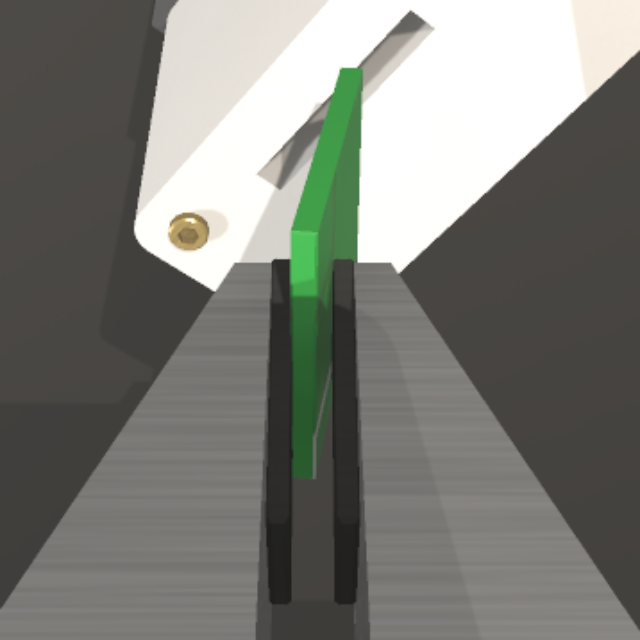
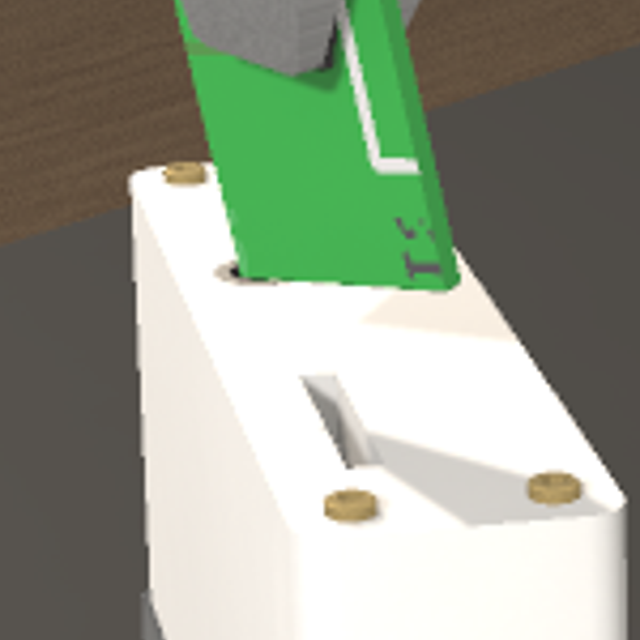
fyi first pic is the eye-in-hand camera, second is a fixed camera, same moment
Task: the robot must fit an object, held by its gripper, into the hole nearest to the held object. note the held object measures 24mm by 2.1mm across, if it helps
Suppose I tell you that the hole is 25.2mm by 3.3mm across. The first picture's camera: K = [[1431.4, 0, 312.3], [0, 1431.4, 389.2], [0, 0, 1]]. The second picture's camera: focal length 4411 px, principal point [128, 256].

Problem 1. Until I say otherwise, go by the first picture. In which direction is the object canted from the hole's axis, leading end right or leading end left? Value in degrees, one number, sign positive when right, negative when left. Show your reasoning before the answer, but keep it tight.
Leading end at [349, 182]
30 mm back along its center line: [306, 349]
If it were straight, that would be at [354, 389]
The difference has a component of 46.4 px left
At about 12.13 px/mm, that's 46.4 / 12.13 = 3.8 mm
Its rear end leans asin(3.8 / 30) = 7° that way, so its leading end points right
So: 7
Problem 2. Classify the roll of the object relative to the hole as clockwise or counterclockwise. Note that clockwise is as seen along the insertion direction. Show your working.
Across its leading end, its midline runs from [338, 181] to [359, 183]
Matched to the hole, that would run from [341, 175] to [357, 188]
So it's rolled about 39° counterclockwise
So: Counterclockwise
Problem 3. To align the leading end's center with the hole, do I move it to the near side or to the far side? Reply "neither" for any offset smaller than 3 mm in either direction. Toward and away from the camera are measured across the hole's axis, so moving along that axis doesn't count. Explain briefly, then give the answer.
The first picture: leading end at [349, 182], hole at [342, 104]
The second picture: leading end at [349, 281], hole at [340, 419]
Let g be the gap along the axis, d the offset away from the first picture's camera, and s the offset to the right in the first picture
s ≈ 0.5 mm
In the first picture it looks 7.5 mm out along the axis: 0.52 g + 0.85 d = 7.5
In the second picture it looks 11.8 mm out along the axis: 0.94 g - 0.21 d + 0.25 s = 11.8
Solving: g = 12.7 mm, d = 1.1 mm
So: neither
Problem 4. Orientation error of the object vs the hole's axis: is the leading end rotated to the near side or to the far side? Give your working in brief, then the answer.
Leading end at [349, 182]
30 mm back along its center line: [306, 349]
If it were straight, that would be at [354, 389]
The difference has a component of 36.4 px to the near side
At about 9.0 px/mm, that's 36.4 / 9.0 = 4.0 mm
Its rear end leans asin(4.0 / 30) = 8° that way, so its leading end points to the far side
So: Far side
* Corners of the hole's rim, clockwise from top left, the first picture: [410, 9], [435, 28], [280, 190], [256, 174]
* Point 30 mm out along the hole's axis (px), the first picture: [346, 284]
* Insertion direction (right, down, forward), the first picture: [0.00, -0.68, 0.73]
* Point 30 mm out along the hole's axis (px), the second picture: [329, 86]
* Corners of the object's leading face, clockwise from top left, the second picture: [241, 278], [257, 270], [462, 284], [446, 293]
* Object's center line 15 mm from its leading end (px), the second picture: [311, 118]
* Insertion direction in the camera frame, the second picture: [0.05, 0.96, 0.29]
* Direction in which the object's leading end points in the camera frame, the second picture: [0.23, 0.93, 0.29]
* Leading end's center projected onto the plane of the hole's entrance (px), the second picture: [354, 419]
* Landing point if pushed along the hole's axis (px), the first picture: [347, 113]
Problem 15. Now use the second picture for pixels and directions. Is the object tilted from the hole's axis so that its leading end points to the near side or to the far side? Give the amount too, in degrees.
Far side, 1 deg
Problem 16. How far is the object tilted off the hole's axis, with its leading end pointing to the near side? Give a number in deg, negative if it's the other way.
-1
